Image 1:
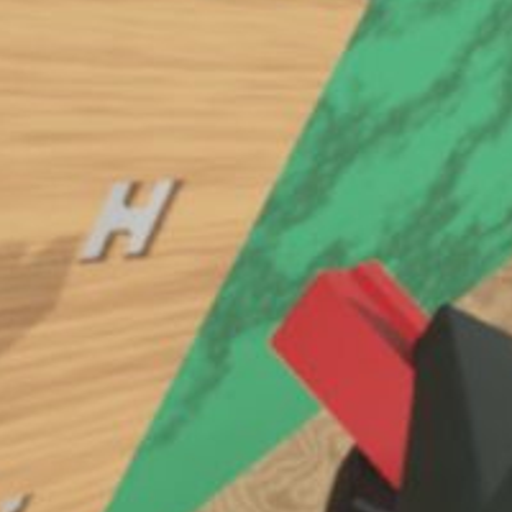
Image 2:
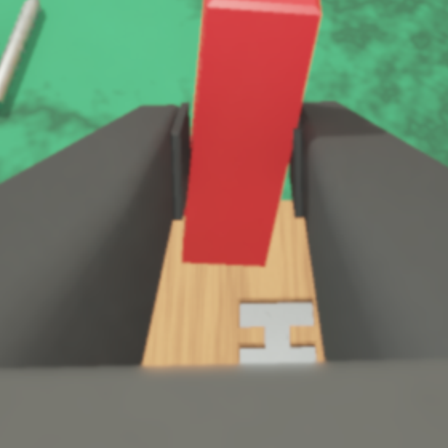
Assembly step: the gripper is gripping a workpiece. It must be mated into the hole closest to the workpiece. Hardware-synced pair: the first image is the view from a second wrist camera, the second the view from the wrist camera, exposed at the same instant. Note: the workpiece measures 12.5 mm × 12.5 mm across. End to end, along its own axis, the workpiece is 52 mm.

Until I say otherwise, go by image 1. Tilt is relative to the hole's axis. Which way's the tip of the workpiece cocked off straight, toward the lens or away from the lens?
Toward
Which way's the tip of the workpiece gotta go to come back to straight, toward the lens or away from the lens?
Away
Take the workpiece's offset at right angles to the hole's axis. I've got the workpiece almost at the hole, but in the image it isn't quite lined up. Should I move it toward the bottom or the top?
bottom
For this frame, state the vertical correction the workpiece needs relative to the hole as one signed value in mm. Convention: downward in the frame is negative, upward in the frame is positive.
-9 mm
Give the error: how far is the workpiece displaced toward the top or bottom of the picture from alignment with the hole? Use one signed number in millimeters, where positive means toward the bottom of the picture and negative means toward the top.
-9 mm
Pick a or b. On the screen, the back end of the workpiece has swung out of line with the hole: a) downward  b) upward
a
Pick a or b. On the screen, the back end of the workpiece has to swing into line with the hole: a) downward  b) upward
b
